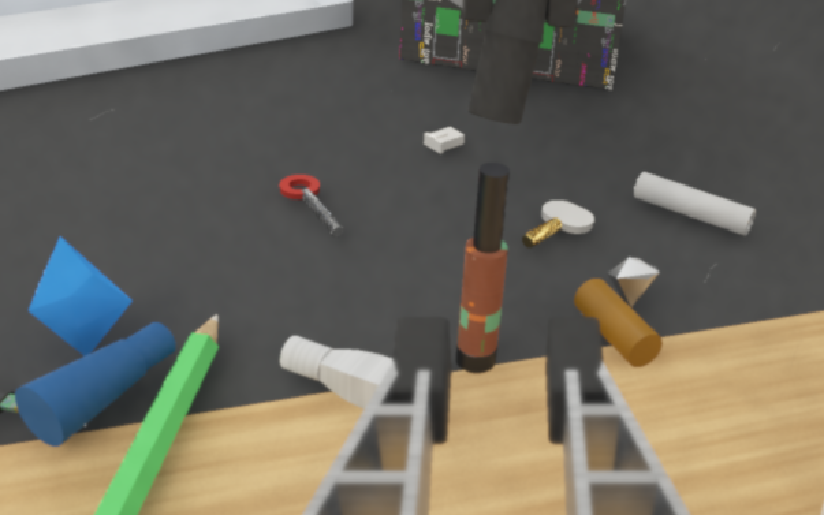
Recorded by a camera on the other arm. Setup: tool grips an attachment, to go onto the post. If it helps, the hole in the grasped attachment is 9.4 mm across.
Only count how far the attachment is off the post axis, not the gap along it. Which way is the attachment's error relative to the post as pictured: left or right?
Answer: Left

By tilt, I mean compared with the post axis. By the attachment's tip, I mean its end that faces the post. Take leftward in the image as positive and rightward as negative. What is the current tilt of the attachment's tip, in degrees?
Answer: 8°

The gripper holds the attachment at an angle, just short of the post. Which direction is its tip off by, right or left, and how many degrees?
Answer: Left, 8 degrees

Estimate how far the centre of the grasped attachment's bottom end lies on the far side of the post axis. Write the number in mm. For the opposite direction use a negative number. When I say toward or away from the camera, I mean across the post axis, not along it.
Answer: -3.3

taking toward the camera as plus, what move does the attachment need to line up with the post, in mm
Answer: -3.3 mm

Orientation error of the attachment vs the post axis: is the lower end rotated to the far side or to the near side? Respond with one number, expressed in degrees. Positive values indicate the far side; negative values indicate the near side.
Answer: -18

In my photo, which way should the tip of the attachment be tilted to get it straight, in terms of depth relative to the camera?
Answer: Away from the camera

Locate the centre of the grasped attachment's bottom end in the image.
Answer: (494, 117)

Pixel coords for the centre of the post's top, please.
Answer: (494, 169)

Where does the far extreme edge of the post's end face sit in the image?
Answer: (495, 162)

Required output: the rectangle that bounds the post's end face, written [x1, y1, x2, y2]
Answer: [479, 162, 509, 176]

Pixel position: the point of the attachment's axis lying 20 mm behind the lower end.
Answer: (510, 46)

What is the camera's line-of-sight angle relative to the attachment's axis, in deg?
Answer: 83

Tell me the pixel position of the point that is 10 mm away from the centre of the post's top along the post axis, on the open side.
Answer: (497, 139)

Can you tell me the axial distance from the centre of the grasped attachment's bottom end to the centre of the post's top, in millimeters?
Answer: 18.3

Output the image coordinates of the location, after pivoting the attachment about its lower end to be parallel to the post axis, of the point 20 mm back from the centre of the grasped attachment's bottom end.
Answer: (500, 49)

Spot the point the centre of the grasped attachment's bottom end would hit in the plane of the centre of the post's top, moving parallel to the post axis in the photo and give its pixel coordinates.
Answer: (488, 174)

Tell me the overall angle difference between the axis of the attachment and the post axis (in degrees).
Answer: 19
